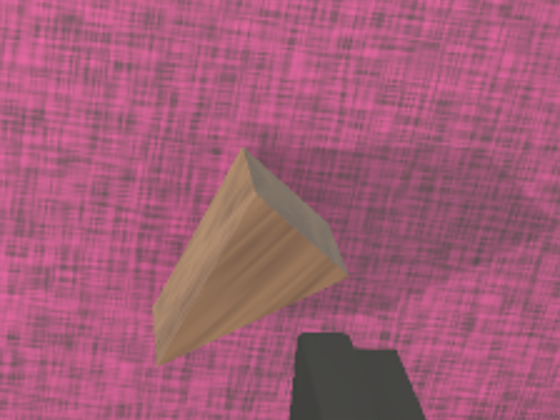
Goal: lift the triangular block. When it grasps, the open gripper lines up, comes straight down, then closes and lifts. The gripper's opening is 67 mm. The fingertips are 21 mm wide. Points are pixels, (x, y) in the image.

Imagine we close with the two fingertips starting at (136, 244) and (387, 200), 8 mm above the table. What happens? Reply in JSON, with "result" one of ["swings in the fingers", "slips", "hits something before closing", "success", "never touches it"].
{"result": "success"}
